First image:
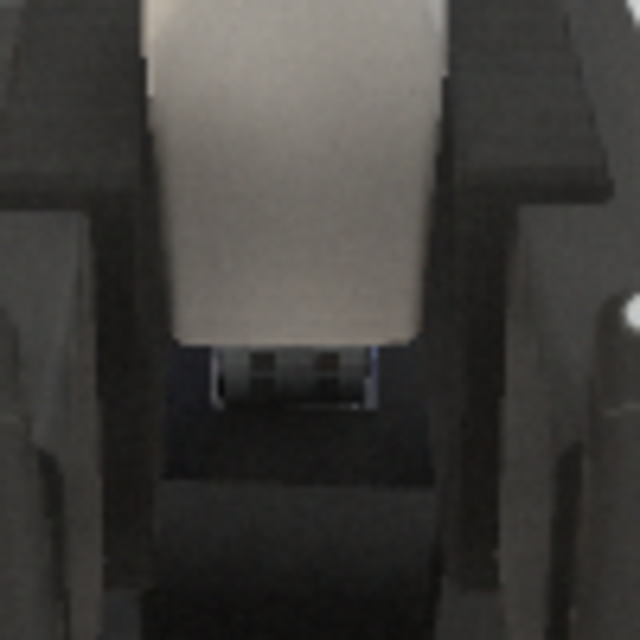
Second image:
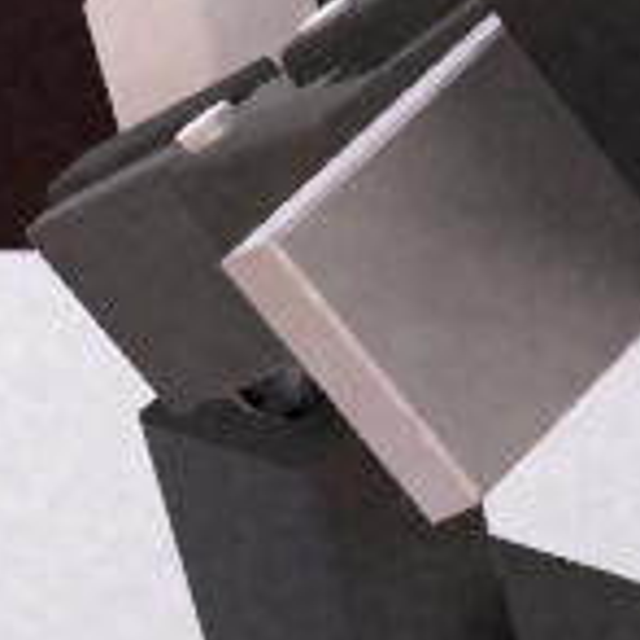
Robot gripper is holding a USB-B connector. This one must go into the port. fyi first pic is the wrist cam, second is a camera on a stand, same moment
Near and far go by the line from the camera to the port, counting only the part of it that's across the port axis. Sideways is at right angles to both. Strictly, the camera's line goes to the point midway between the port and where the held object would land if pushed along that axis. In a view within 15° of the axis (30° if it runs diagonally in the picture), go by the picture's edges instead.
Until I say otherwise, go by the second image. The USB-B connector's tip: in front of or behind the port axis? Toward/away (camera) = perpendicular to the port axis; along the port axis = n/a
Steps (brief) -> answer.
The second image: tip at [300, 373], port at [292, 382]
The first image: tip at [293, 349], port at [295, 340]
Let g be the gap along the axis, d the offset away from the second image's camera, and s the offset to the right in the second image
s ≈ 0.8 mm
In the second image it looks 0.6 mm out along the axis: 0.82 g + 0.57 d = 0.6
In the first image it looks -0.1 mm across the axis (right is positive): 0.7 d + 0.71 s = -0.1
Solving: g = 1.4 mm, d = -1.0 mm
So: In front
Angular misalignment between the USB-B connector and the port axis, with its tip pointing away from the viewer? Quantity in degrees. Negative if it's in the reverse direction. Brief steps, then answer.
If it were straight, the USB-B connector would be seen about 55° from end-on
It's seen about 55° from end-on
Its tail end leans 55 - 55 = 0°
So: 0
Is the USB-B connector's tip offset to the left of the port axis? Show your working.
Tip at [300, 373], port at [292, 382]
Gap along the axis ≈ 1.4 mm
Pushed straight in, it lands at [304, 386]
Its miss has a component of 10.5 px to the right
Scale that way ≈ 12.42 px/mm
Offset = 10.5 / 12.42 = 0.8 mm
So: No
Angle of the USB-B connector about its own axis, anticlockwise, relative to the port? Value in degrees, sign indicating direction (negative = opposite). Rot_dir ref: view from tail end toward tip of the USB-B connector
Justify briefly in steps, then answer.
Across its tip, its midline runs from [264, 363] to [337, 382]
Matched to the port, that would run from [265, 362] to [335, 384]
So it's rolled about 3° anticlockwise
So: +3
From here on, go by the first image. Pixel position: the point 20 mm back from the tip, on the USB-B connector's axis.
[293, 167]
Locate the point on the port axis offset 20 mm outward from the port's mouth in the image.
[296, 159]
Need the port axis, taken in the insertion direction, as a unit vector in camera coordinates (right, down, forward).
[0.08, 0.48, 0.87]
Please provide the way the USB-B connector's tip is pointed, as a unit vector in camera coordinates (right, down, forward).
[0.09, 0.48, 0.88]
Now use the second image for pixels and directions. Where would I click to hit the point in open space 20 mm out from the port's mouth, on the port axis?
[239, 185]
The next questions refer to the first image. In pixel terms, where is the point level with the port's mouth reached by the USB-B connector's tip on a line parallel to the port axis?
[293, 360]
